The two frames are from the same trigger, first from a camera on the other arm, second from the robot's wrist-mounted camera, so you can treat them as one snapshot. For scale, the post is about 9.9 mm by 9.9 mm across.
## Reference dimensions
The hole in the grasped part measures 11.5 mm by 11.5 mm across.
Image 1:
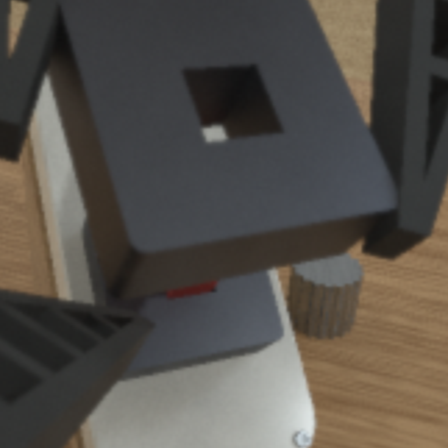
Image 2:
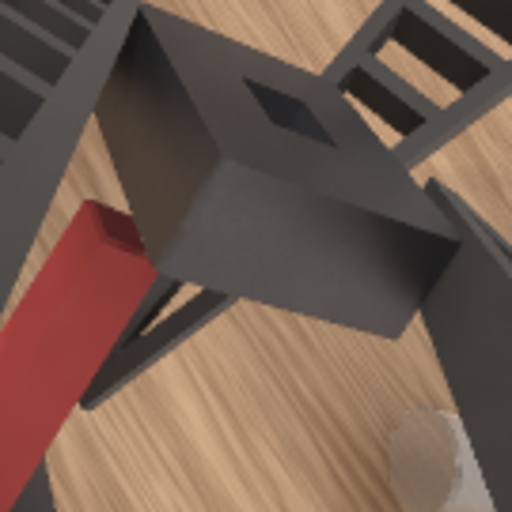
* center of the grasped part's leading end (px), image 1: (199, 161)
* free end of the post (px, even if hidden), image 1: (249, 191)
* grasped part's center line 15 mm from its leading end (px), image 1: (231, 103)
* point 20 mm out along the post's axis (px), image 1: (292, 136)
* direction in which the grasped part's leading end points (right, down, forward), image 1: [-0.32, 0.45, 0.83]
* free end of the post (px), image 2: (125, 227)
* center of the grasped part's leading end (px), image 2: (230, 205)
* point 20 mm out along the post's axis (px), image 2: (205, 101)
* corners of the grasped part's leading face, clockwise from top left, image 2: (81, 85), (282, 159), (403, 344), (152, 275)
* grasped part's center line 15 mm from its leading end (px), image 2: (287, 115)
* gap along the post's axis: 9.5 mm
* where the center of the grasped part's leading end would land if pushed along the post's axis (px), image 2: (193, 264)
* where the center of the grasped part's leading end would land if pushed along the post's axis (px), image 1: (185, 186)
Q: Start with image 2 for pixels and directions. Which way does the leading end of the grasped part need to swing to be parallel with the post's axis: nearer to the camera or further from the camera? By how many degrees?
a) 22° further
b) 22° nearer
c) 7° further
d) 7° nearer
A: d
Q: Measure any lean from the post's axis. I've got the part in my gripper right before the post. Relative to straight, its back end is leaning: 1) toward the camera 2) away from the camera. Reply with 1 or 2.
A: 1
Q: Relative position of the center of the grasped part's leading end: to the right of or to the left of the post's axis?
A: right
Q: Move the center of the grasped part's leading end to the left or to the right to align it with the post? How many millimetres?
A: left, 10.2 mm
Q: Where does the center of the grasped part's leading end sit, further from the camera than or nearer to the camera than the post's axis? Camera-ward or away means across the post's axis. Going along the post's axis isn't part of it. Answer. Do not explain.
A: further
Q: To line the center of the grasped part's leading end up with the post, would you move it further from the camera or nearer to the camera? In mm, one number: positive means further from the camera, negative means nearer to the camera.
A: -3.9
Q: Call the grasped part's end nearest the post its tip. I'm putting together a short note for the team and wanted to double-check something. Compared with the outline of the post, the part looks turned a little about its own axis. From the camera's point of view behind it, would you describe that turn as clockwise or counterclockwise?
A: Counterclockwise
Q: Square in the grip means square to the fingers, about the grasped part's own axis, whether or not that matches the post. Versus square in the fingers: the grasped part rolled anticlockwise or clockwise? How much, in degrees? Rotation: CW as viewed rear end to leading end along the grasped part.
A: anticlockwise, 26°
